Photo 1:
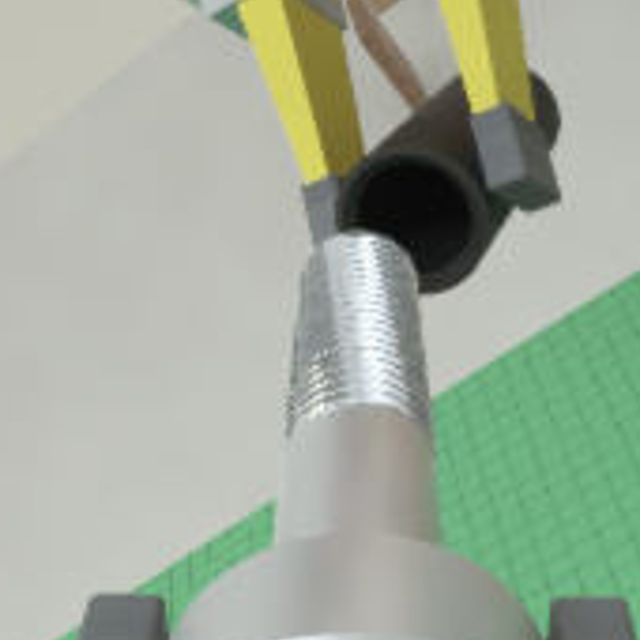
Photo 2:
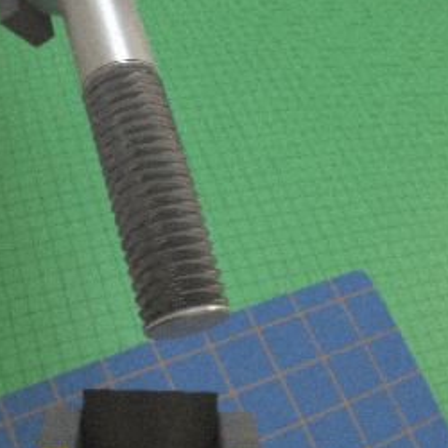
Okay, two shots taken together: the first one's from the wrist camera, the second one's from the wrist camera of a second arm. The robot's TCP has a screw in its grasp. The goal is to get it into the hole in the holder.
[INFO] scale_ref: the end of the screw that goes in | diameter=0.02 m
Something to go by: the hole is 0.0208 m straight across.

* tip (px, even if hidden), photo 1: (359, 283)
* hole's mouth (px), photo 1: (410, 222)
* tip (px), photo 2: (188, 326)
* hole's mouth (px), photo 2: (150, 390)
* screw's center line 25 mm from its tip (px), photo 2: (160, 221)
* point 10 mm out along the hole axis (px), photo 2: (151, 341)
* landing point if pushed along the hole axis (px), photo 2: (187, 391)
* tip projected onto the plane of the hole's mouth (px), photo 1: (382, 256)

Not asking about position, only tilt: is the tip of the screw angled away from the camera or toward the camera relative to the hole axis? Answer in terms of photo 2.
toward

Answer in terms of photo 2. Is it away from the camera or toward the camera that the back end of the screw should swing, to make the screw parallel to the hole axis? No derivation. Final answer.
toward

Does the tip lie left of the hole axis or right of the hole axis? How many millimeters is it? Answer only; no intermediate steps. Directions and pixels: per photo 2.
8 mm right

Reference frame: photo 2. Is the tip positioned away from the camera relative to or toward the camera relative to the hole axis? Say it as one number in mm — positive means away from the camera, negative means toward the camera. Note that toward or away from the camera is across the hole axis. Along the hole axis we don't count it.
4

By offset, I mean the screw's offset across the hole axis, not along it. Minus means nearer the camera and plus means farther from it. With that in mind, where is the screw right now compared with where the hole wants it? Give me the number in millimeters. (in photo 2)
+4 mm

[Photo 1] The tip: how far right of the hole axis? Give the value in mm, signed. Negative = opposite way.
-5

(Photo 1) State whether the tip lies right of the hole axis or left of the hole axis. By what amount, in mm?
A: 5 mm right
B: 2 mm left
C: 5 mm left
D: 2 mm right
C
